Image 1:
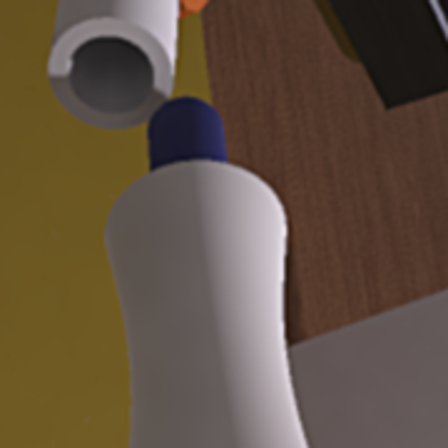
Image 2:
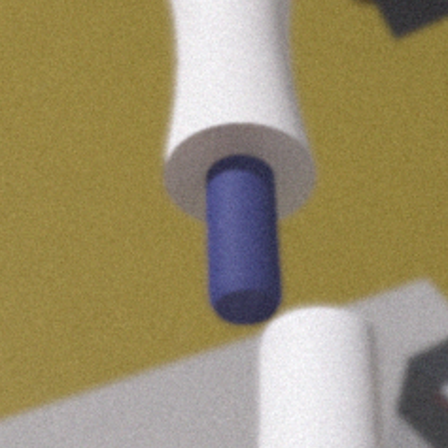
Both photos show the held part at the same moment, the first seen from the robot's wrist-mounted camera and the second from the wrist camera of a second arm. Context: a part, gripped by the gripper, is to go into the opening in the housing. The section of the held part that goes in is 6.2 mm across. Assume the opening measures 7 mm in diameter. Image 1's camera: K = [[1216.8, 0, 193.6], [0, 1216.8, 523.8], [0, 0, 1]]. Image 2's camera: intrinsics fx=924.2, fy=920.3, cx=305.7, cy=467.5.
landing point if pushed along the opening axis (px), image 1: [185, 113]
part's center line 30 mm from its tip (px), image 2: [234, 47]
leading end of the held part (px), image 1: [184, 124]
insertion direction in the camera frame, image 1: [0.03, -0.80, 0.59]
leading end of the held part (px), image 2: [246, 308]
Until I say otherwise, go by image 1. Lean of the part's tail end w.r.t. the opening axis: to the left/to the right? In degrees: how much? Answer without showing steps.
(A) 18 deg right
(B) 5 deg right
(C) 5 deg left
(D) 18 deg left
B
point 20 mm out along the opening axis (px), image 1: [92, 242]
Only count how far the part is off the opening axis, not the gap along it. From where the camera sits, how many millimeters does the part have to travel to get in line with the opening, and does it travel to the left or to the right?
6.2 mm, to the left
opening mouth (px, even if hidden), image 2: [319, 344]
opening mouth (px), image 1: [111, 75]
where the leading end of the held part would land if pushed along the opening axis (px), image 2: [246, 322]
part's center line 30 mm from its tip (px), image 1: [211, 397]
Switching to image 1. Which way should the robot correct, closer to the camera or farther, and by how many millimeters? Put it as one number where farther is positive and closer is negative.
-2.7 mm
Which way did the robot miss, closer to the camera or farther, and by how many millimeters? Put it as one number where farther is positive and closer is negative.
+2.7 mm
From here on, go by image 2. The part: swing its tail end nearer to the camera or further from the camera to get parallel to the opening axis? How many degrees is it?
further, 4 deg
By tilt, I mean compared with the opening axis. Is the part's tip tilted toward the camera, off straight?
No.
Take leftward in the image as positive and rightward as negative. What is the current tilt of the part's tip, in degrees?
-3°
